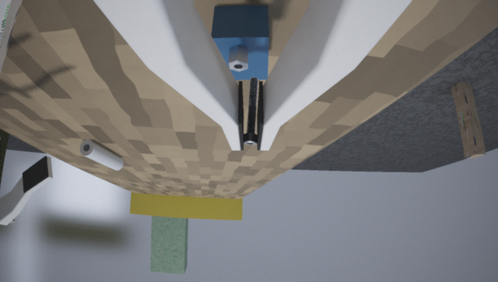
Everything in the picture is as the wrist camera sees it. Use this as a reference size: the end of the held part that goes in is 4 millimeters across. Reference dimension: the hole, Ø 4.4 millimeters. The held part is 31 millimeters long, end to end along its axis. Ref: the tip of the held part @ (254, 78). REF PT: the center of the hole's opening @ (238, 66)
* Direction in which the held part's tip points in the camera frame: [0.07, -0.97, 0.22]
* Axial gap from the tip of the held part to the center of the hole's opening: 7.2 mm
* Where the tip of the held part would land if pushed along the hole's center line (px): (254, 65)
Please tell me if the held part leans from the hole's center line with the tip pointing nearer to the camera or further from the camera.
Nearer
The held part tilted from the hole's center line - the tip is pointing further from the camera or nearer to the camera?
Nearer
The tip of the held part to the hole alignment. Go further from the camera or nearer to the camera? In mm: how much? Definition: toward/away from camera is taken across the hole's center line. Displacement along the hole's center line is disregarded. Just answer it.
Further, 1.1 mm
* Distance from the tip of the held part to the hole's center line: 7.9 mm
